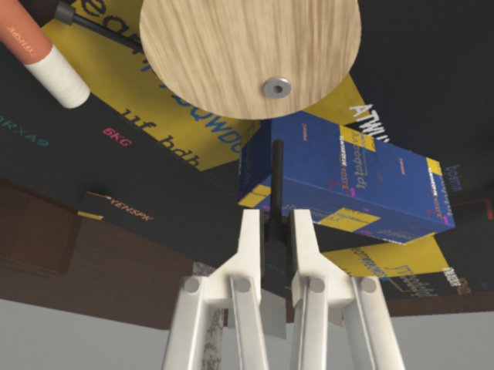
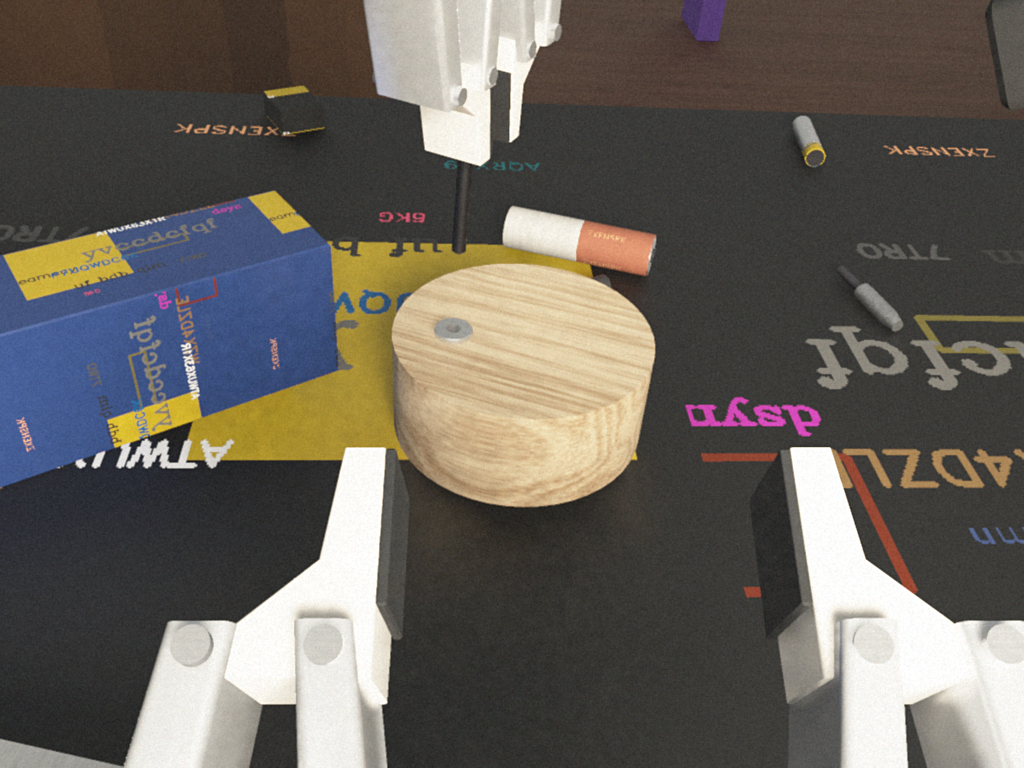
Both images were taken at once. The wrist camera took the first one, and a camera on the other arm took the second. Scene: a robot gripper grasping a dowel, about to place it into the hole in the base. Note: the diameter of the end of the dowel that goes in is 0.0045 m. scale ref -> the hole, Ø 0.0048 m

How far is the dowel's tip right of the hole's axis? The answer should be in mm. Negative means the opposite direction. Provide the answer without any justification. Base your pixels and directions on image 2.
0.9
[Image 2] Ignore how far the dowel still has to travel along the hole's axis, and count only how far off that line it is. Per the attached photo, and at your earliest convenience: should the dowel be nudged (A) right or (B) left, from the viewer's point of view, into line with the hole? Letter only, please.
B
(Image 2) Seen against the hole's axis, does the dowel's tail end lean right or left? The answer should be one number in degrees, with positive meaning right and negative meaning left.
2
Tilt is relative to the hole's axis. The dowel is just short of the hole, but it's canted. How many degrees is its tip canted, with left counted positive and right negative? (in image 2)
+2°
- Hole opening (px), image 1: (277, 89)
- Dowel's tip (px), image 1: (278, 141)
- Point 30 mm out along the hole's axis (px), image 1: (277, 144)
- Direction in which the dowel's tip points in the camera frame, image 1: [0.07, -0.86, 0.50]
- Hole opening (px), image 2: (453, 328)
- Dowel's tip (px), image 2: (458, 251)
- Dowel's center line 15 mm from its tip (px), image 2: (461, 207)
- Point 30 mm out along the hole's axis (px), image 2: (455, 248)
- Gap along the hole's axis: 29.2 mm
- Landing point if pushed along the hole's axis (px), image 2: (456, 329)
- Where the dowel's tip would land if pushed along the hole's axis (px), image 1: (277, 87)
